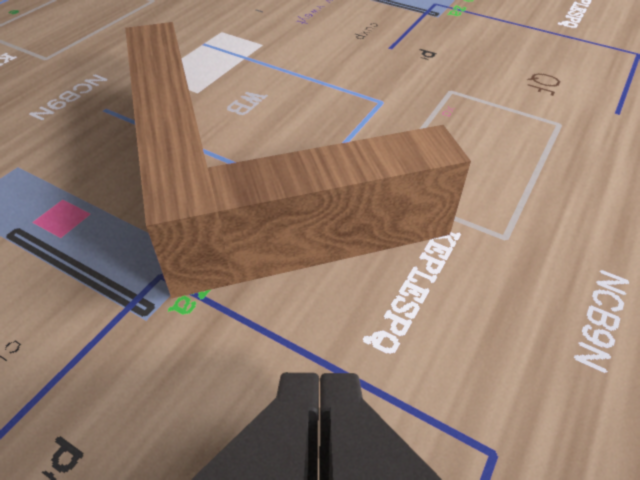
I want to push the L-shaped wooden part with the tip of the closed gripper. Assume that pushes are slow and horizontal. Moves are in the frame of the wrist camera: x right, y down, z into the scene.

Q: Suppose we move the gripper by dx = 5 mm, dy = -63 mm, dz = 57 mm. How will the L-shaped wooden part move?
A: It slides, and turns counterclockwise by about 20° (seen from above).
